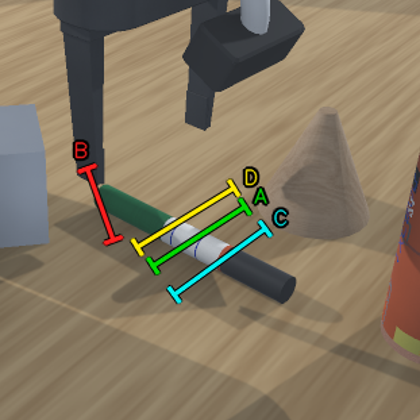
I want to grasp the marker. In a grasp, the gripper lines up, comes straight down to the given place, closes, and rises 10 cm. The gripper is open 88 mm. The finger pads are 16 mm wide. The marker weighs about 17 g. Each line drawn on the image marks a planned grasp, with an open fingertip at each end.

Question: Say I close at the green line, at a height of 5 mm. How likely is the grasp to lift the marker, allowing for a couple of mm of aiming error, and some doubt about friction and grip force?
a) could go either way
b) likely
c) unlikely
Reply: b
